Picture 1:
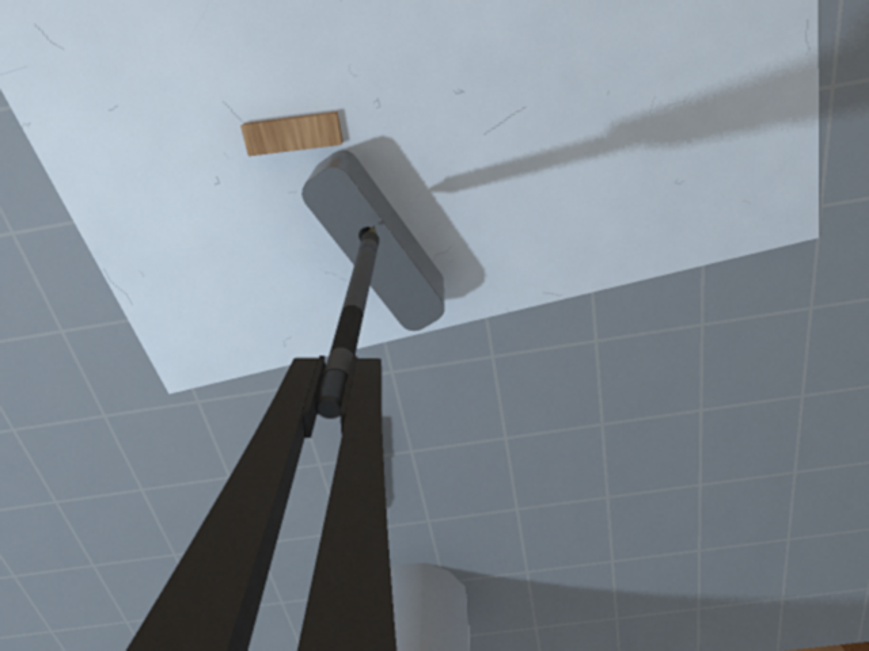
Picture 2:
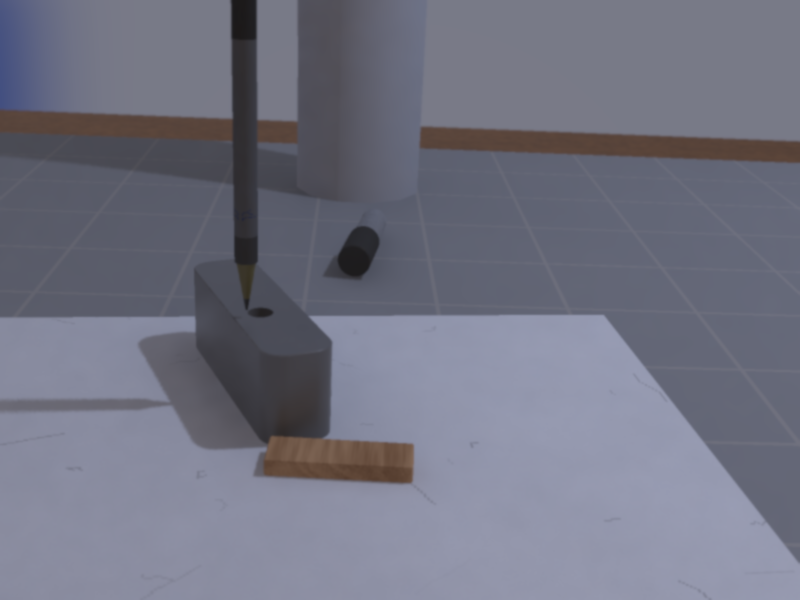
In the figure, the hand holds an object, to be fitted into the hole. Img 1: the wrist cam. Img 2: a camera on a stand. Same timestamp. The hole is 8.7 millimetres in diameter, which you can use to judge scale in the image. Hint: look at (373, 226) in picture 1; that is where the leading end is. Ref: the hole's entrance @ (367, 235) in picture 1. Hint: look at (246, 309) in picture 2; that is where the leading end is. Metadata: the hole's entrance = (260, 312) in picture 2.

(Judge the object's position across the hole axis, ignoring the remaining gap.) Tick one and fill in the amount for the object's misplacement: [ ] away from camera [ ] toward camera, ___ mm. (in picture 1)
Toward camera, 6.1 mm

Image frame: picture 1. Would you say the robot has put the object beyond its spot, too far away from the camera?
No
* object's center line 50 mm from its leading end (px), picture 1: (363, 269)
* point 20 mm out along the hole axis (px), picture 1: (363, 251)
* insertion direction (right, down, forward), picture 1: [0.00, -0.47, 0.88]
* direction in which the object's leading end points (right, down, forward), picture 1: [0.00, -0.47, 0.88]
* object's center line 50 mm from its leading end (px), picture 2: (245, 163)
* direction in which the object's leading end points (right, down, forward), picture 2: [-0.05, 0.93, 0.37]
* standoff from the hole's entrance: 2.8 mm
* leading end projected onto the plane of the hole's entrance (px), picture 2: (246, 317)
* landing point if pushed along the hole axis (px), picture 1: (374, 224)
